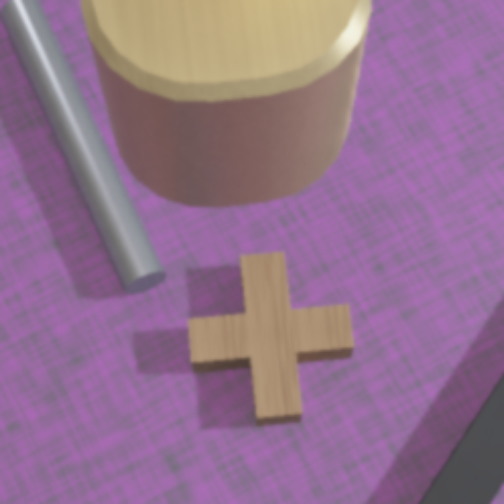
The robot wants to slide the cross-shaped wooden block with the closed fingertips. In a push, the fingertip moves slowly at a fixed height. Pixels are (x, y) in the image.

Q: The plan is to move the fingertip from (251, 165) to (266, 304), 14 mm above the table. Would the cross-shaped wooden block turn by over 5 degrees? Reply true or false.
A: false
